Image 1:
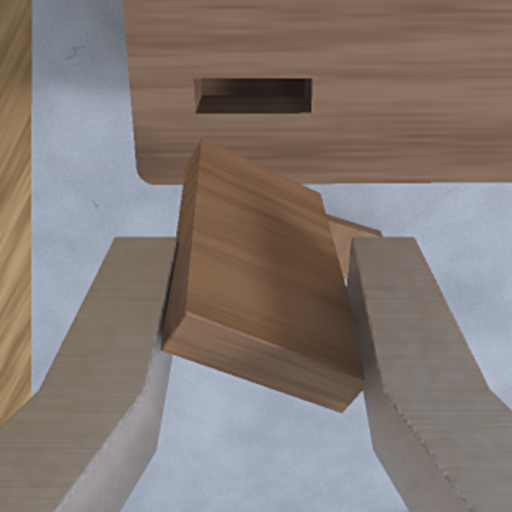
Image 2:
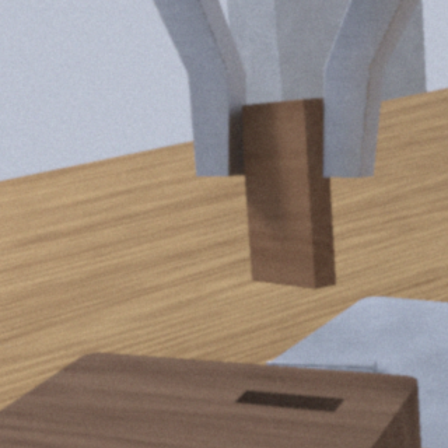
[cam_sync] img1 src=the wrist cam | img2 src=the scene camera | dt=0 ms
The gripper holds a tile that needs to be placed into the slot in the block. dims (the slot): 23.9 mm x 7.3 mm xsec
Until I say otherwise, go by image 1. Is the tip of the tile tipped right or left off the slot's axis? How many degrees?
Left, 2°
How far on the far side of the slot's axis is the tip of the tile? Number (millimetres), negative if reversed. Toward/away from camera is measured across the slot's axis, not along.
8.3
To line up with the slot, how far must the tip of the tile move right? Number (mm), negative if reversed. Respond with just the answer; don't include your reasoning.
0.0
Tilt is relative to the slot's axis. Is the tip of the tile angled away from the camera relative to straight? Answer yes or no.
no
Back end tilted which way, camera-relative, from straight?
Away from the camera.
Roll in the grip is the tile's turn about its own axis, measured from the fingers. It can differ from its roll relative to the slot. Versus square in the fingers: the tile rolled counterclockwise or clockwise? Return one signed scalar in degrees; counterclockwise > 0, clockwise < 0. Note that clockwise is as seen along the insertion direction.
-29
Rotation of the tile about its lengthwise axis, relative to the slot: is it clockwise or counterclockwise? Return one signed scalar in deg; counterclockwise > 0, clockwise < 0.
-29
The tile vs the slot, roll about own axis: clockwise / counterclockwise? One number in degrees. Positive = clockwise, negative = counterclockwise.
29
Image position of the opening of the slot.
(253, 96)
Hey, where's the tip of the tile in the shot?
(254, 179)
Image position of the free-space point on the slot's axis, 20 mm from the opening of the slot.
(253, 123)
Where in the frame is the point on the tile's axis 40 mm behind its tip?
(269, 367)
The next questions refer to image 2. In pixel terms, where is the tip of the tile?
(292, 282)
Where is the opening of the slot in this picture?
(288, 400)
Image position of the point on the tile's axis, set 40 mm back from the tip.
(281, 101)
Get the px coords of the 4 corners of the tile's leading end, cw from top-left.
(251, 280), (272, 277), (336, 285), (315, 289)
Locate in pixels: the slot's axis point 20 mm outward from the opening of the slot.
(281, 316)
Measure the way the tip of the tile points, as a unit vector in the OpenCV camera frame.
[0.08, 0.99, 0.14]
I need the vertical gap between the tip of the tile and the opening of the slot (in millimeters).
24.9 mm
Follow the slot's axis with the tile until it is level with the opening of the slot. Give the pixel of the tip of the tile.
(301, 386)
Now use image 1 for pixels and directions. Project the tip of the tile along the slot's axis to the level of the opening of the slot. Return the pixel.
(253, 135)
